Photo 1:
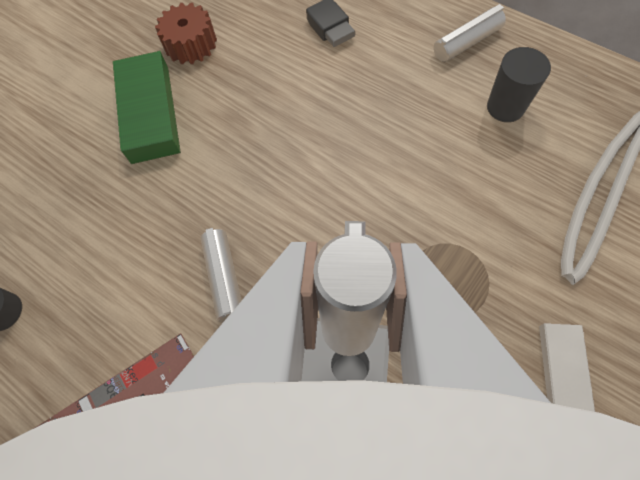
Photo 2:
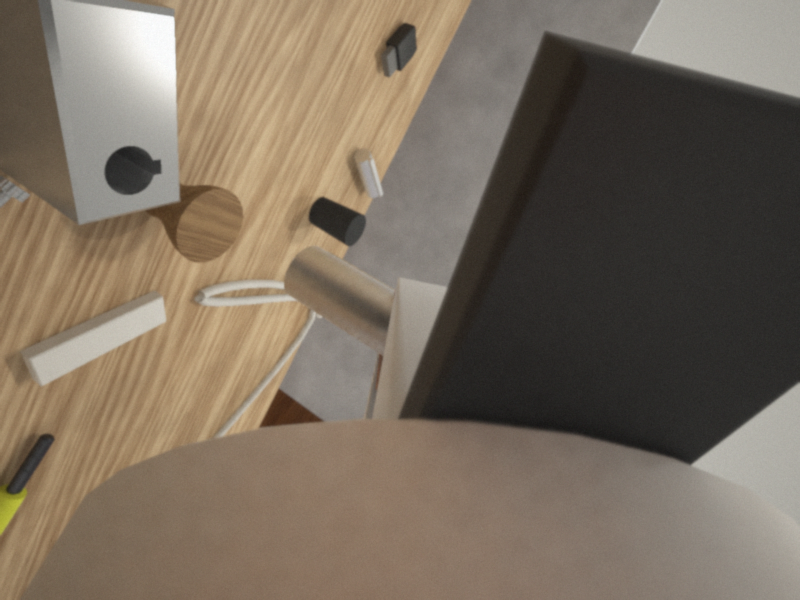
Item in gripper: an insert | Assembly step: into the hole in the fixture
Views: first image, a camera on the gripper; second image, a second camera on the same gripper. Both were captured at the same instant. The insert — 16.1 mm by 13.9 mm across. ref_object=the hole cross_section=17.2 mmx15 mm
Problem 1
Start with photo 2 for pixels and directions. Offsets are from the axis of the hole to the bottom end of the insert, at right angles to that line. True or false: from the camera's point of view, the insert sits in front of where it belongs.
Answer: True
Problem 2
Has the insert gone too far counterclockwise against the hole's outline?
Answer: Yes
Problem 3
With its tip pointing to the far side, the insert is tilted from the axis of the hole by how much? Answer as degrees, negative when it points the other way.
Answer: 0
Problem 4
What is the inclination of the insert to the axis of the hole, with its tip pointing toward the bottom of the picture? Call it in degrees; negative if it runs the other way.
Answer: -1
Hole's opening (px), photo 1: [350, 364]
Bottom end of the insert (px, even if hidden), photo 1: [348, 329]
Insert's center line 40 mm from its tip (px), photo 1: [353, 283]
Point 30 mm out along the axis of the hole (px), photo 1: [351, 352]
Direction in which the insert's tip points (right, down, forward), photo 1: [0.04, 0.38, 0.92]
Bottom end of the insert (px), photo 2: [301, 269]
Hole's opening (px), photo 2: [130, 171]
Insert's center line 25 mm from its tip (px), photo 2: [385, 320]
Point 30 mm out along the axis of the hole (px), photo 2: [201, 213]
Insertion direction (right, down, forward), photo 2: [-0.83, -0.48, 0.30]
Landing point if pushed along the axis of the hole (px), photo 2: [130, 166]
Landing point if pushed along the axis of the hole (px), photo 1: [346, 364]
